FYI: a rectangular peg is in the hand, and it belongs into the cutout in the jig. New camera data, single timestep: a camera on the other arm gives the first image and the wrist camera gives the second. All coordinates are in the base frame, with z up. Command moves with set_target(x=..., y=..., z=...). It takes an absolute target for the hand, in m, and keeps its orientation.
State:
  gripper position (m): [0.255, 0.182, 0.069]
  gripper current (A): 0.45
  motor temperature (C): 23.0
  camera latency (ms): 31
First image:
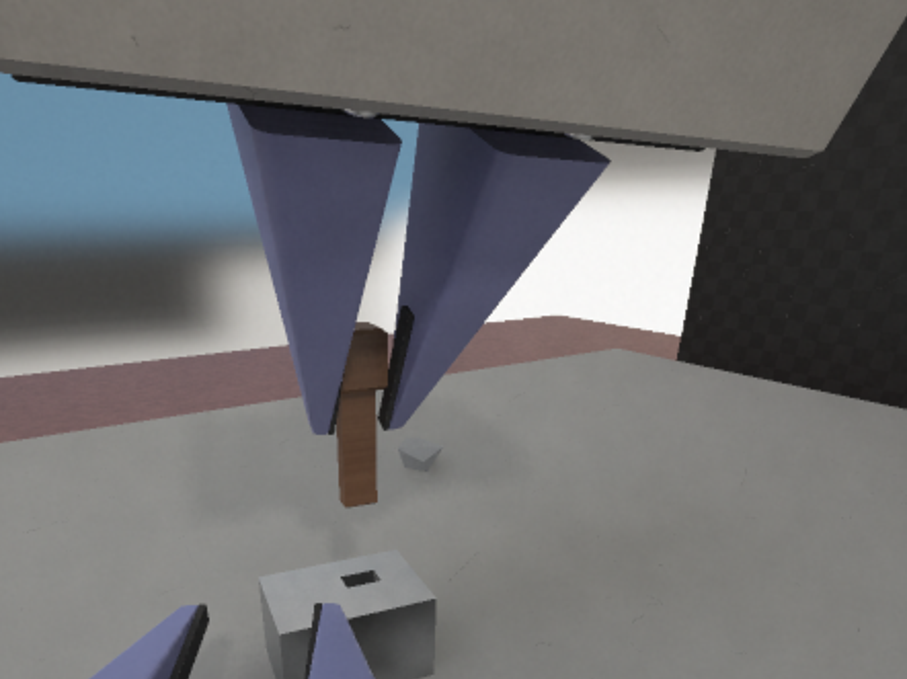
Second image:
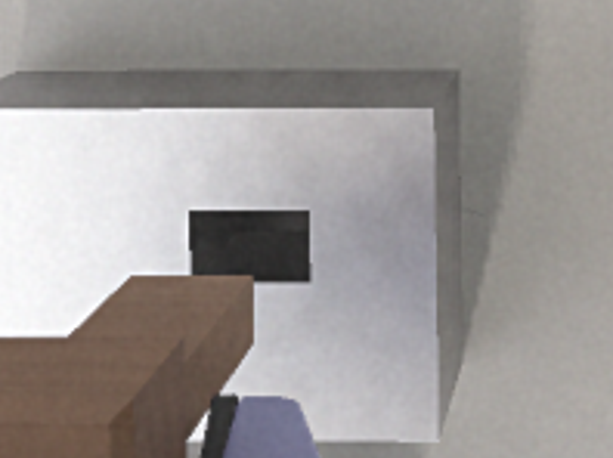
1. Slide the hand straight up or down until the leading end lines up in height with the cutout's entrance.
set_target(x=0.255, y=0.182, z=0.046)
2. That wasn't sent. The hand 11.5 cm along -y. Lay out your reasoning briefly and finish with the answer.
Now at [0.255, 0.182, 0.069]
Move by [0.000, -0.115, 0.000]
x: 0.255 + 0.000 = 0.255
y: 0.182 - 0.115 = 0.067
z: 0.069 + 0.000 = 0.069
Answer: set_target(x=0.255, y=0.067, z=0.069)
